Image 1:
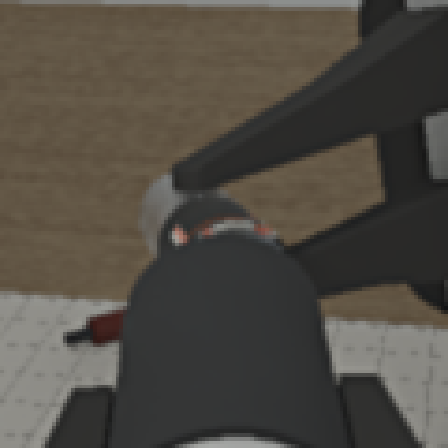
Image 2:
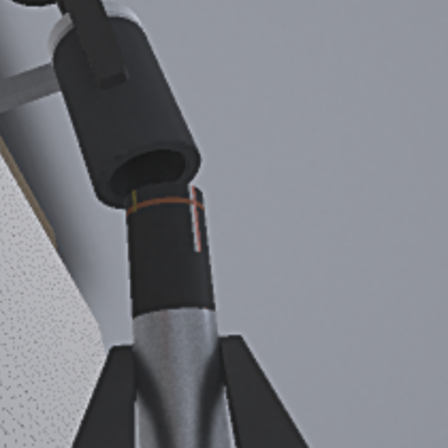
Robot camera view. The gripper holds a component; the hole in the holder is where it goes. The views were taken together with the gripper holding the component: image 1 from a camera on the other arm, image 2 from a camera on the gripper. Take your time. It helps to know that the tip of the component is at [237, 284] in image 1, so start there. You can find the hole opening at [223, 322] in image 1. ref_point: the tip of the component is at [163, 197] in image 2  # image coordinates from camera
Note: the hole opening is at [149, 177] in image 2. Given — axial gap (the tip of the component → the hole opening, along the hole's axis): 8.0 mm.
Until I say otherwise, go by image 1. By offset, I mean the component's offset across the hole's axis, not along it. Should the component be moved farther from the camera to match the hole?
Yes
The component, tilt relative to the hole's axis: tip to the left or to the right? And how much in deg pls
Right, 8°
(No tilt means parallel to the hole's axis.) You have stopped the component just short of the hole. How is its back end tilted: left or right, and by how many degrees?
Left, 8°
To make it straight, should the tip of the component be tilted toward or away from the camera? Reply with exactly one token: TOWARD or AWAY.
AWAY
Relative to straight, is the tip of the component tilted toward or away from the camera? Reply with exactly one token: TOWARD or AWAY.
TOWARD
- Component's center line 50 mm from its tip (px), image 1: [193, 228]
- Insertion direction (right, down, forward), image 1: [0.03, 0.31, -0.95]
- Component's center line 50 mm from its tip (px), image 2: [183, 424]
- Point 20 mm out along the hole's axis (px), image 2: [176, 246]
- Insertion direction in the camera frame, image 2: [-0.33, -0.78, 0.53]
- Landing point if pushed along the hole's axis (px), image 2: [153, 170]
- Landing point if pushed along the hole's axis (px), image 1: [239, 312]
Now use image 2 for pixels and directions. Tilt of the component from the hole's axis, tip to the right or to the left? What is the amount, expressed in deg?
Right, 16°
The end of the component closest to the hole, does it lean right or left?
It leans right.
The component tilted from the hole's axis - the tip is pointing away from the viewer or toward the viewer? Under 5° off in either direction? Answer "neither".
Toward
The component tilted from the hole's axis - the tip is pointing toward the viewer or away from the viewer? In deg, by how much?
Toward, 8°
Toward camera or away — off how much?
2 mm toward the camera.
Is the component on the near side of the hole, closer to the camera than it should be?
Yes
